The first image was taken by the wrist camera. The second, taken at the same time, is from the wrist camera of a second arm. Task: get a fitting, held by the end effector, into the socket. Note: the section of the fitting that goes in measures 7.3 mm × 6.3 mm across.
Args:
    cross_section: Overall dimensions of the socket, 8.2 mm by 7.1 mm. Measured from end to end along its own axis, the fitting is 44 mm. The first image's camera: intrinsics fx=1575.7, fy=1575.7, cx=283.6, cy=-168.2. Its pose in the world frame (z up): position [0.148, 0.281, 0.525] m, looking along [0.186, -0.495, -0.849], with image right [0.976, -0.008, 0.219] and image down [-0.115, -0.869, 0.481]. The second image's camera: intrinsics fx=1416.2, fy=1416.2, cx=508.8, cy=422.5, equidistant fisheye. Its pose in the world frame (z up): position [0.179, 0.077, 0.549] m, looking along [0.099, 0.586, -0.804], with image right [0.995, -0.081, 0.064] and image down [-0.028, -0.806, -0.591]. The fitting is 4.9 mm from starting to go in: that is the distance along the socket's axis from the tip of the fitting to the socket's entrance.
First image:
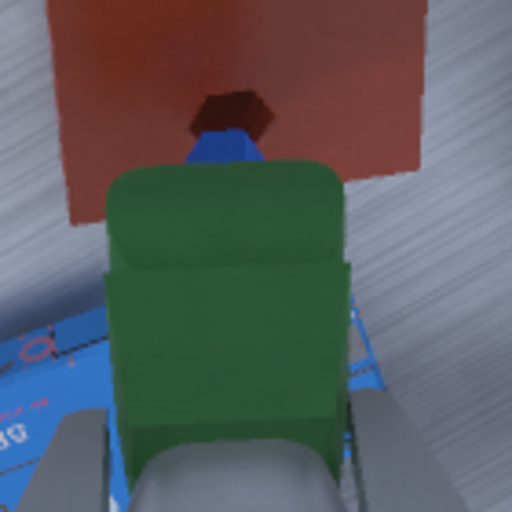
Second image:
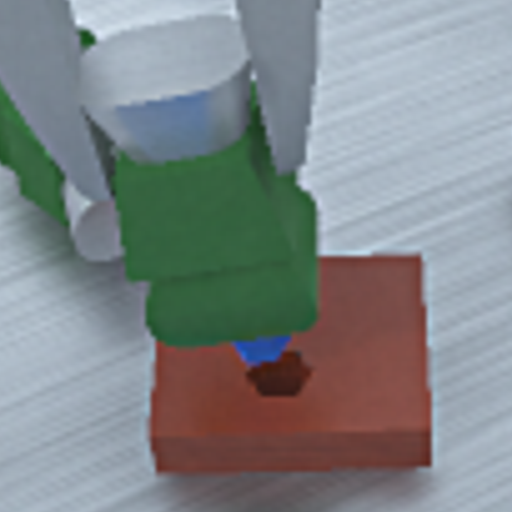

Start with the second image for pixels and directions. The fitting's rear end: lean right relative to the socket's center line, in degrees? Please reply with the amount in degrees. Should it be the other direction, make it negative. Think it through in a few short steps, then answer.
Leading end at (262, 343)
30 mm back along its center line: (196, 162)
If it were straight, that would be at (243, 160)
The difference has a component of 47.1 px left
At about 9.55 px/mm, that's 47.1 / 9.55 = 4.9 mm
Its rear end leans asin(4.9 / 30) = 9° that way, so its leading end points right
Answer: -9
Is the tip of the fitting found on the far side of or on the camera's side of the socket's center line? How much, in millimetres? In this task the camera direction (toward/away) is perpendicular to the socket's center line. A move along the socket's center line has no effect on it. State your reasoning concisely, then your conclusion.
The second image: leading end at (262, 343), socket at (278, 372)
The first image: leading end at (224, 156), socket at (231, 125)
Let g be the gap along the axis, d the offset away from the second image's camera, and s the offset to the right in the second image
s ≈ -1.5 mm
In the second image it looks 3.6 mm out along the axis: 0.62 g + 0.78 d + 0.01 s = 3.6
In the first image it looks 2.5 mm out along the axis: 0.66 g - 0.75 d + 0.07 s = 2.5
Solving: g = 4.8 mm, d = 0.8 mm
Answer: far side, 0.8 mm
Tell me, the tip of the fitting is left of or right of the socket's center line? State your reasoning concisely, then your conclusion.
Leading end at (262, 343), socket at (278, 372)
Gap along the axis ≈ 4.9 mm
Pushed straight in, it lands at (265, 368)
Its miss has a component of 12.5 px left
Scale that way ≈ 8.13 px/mm
Offset = 12.5 / 8.13 = 1.5 mm
Answer: left
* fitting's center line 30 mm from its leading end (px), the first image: (232, 430)
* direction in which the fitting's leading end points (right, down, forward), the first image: [-0.05, -0.48, 0.87]
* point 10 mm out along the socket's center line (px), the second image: (273, 319)
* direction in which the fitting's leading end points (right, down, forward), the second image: [0.10, 0.59, 0.80]
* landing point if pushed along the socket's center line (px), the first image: (214, 122)
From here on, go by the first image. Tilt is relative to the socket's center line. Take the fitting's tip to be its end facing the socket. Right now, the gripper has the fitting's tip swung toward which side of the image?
Right
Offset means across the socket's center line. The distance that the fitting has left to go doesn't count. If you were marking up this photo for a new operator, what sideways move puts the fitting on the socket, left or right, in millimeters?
Right, 1.5 mm
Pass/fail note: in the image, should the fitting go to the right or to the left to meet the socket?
To the right
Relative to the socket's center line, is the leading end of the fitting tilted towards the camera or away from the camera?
away
